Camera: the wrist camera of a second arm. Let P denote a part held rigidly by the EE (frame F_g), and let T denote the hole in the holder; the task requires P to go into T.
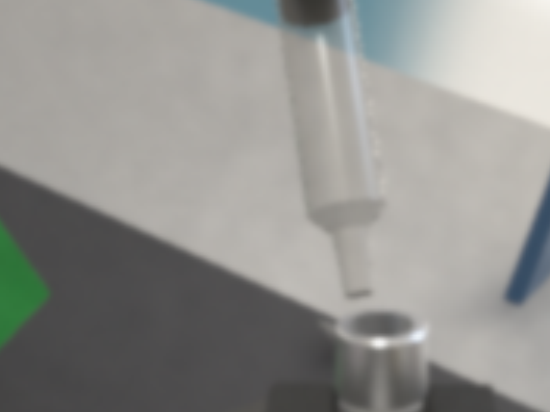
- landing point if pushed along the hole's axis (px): [359, 313]
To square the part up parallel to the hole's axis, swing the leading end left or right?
left
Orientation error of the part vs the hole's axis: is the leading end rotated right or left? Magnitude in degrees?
right, 9°
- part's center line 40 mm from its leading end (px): [318, 25]
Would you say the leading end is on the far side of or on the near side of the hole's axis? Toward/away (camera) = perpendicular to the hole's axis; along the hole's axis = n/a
far side
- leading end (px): [359, 294]
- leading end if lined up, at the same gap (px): [381, 305]
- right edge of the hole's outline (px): [414, 324]
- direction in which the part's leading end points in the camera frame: [0.14, 0.98, -0.17]
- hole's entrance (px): [381, 324]
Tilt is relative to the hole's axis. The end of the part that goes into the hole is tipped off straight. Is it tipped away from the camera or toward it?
toward
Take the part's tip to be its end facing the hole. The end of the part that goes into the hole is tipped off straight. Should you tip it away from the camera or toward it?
away
